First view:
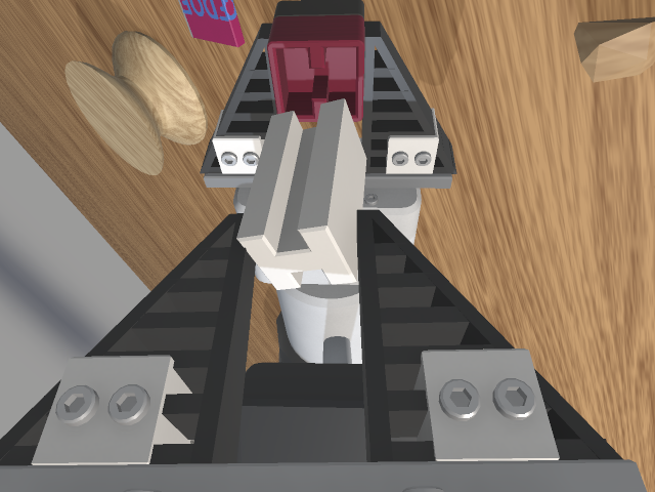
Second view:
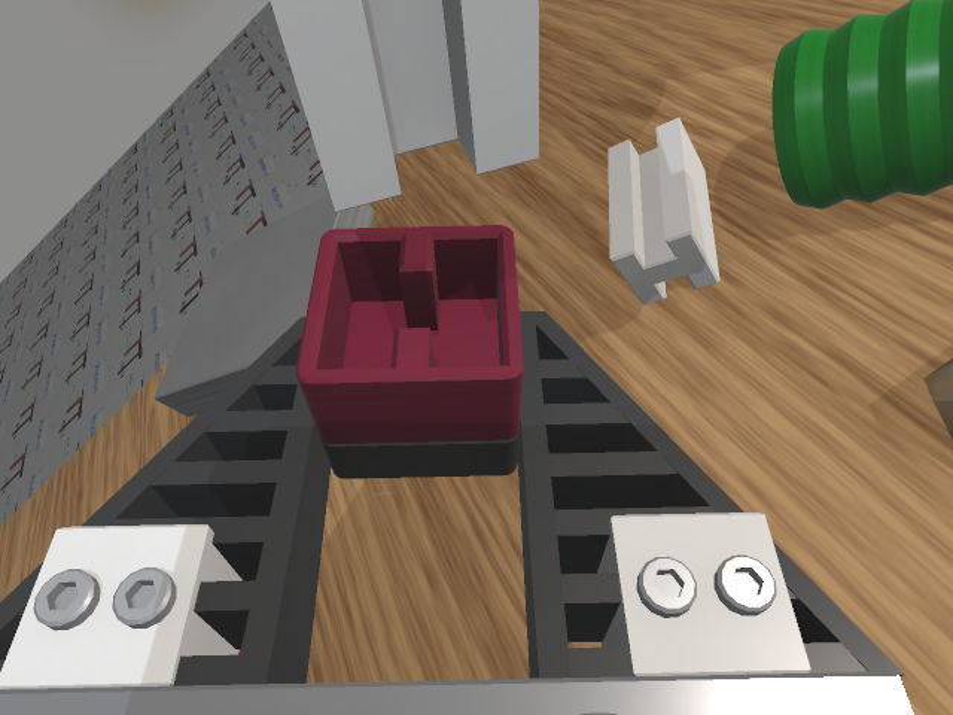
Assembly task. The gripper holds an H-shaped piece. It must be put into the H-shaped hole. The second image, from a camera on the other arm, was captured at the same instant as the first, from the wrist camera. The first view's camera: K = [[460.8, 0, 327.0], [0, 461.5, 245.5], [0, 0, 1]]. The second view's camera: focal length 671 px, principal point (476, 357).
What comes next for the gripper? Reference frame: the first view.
Tilt the H-shaped piece's tail end 3 degrees to the right, pivoting on its tip. Turn it 17 degrees clockwise, as seen from its tail end. Move the H-shaped piece 0.0021 m to the left. Then push it straight in.

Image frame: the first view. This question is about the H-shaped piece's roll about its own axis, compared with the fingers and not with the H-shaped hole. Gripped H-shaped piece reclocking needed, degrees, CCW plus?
-17°

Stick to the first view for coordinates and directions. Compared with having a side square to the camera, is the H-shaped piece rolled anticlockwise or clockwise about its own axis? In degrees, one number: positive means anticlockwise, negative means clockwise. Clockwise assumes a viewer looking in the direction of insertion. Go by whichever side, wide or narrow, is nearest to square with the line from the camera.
28
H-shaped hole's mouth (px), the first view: (317, 85)
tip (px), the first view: (320, 136)
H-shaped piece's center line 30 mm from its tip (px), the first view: (305, 225)
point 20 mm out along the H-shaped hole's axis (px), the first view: (313, 130)
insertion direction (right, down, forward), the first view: [0.05, -0.80, 0.60]
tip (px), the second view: (413, 132)
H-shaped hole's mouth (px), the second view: (413, 294)
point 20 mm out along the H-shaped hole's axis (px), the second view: (395, 160)
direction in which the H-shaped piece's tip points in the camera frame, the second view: [0.08, 0.61, 0.79]
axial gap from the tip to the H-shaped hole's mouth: 0.0229 m
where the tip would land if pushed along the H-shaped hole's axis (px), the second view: (430, 292)
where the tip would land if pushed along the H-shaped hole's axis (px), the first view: (325, 84)

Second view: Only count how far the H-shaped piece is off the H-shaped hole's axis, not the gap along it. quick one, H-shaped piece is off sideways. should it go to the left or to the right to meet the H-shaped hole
to the left

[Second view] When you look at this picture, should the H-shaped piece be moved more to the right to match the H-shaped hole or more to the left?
left
